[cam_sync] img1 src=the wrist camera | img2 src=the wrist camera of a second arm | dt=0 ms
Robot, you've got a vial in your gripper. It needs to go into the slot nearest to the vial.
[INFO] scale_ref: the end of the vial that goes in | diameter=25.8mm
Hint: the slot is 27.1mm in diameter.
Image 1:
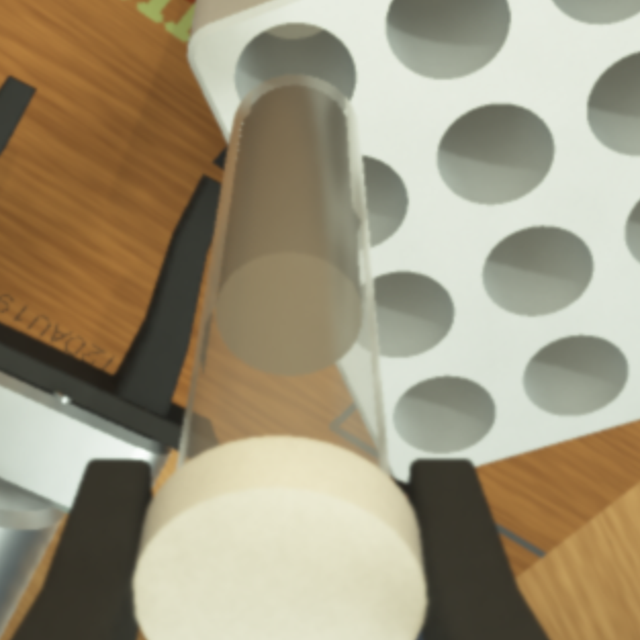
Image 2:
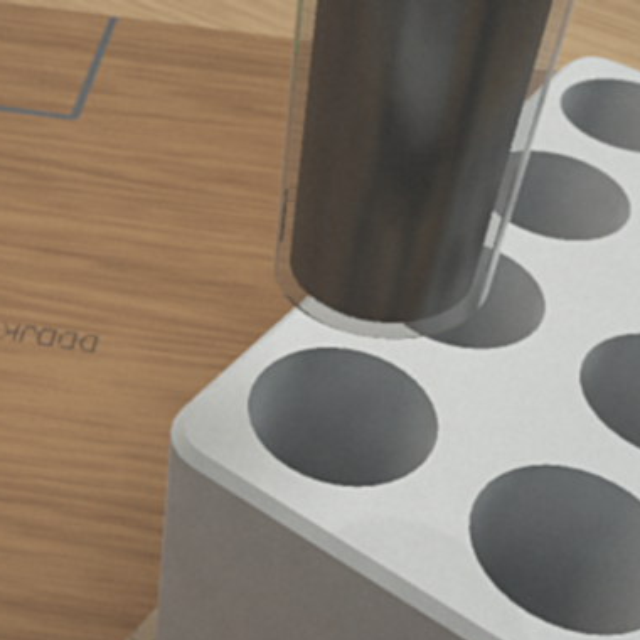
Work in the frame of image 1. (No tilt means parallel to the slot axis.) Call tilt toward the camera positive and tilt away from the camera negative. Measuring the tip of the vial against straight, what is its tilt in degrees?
-4°
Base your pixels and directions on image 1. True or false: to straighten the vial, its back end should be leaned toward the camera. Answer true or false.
false
